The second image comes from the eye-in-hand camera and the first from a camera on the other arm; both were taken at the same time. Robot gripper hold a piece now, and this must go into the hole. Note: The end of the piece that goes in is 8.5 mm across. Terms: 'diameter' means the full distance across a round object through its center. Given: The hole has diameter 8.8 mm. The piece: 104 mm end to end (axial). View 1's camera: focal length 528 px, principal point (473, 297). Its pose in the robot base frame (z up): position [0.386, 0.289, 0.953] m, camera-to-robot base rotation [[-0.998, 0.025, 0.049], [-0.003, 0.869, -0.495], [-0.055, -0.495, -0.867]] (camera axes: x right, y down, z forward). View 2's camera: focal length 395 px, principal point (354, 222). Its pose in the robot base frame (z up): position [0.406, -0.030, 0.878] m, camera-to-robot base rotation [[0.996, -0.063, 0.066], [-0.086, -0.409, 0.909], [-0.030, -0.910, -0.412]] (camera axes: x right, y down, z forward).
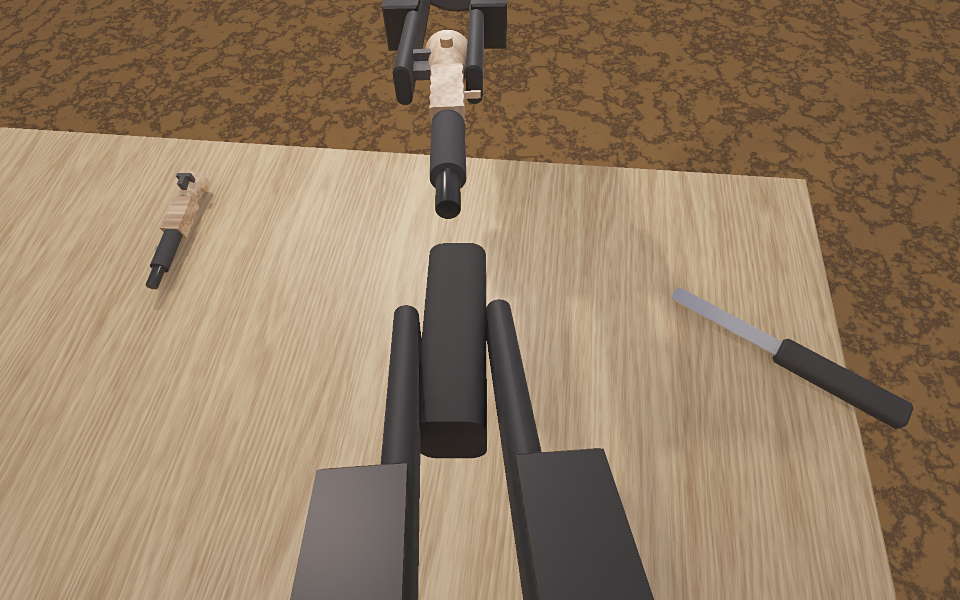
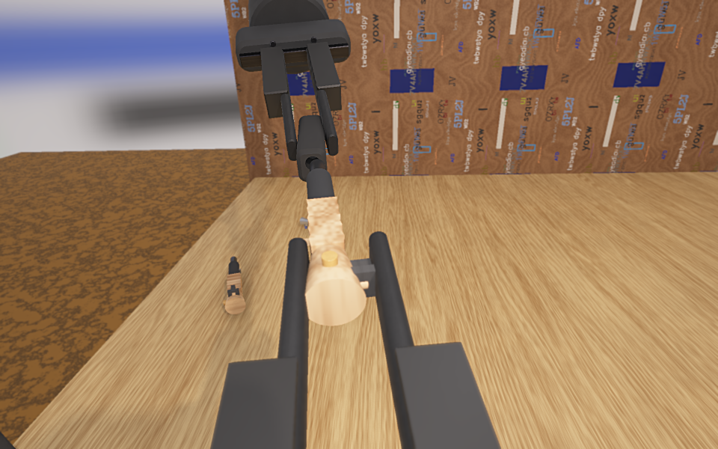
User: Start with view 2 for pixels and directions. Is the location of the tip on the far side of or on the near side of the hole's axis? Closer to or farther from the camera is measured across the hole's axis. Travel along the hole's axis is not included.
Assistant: Near side
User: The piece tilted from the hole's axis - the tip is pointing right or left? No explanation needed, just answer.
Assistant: Left
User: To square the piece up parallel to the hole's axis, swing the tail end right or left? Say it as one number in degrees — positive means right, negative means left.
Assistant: -2
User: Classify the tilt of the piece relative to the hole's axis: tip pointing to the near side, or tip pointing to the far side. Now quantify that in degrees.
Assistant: Far side, 1 deg
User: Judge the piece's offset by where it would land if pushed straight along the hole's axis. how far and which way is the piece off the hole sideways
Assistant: 2.4 mm right
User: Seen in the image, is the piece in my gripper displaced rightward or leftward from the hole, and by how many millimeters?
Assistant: Rightward, 2.4 mm
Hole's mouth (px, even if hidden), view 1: (456, 256)
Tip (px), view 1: (448, 209)
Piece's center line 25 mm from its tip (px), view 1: (448, 162)
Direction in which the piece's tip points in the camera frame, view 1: [0.03, 0.78, -0.63]
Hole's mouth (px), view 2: (312, 163)
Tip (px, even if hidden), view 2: (317, 166)
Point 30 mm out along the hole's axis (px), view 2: (313, 188)
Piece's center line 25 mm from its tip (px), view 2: (319, 187)
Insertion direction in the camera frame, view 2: [-0.09, -0.56, 0.83]
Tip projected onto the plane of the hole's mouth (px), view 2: (316, 154)
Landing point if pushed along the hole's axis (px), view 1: (445, 243)
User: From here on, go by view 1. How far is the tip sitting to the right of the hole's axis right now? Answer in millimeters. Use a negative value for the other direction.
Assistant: -3.4
